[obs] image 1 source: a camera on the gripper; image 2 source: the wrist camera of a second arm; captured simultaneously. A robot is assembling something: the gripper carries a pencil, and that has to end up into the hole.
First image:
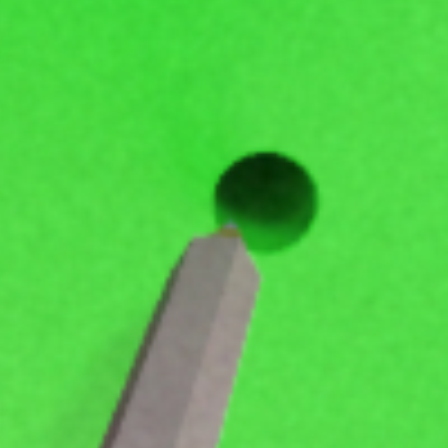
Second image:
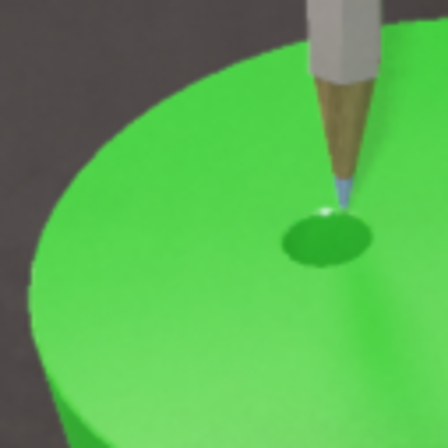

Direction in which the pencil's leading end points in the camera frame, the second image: [0.00, 0.77, 0.64]
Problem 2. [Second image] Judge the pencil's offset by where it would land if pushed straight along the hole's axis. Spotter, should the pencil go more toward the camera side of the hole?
Yes
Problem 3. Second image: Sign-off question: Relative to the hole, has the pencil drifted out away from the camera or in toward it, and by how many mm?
Out away from the camera, 2.8 mm
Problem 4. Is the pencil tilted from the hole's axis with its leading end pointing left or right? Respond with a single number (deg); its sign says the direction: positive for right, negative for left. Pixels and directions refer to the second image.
-6
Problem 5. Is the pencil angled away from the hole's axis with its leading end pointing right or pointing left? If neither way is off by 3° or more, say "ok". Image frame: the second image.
Left
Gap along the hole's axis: 1.7 mm
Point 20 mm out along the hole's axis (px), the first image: (275, 260)
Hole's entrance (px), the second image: (327, 237)
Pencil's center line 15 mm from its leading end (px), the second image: (344, 85)
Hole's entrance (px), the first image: (264, 203)
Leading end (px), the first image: (231, 226)
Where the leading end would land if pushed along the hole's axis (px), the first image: (230, 222)
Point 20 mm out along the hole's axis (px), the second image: (305, 78)
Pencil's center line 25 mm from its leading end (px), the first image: (207, 299)
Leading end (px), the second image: (343, 206)
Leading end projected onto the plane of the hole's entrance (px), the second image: (345, 219)
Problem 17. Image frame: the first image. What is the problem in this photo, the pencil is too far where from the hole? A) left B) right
A
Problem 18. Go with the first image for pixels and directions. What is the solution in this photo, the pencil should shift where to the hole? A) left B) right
B
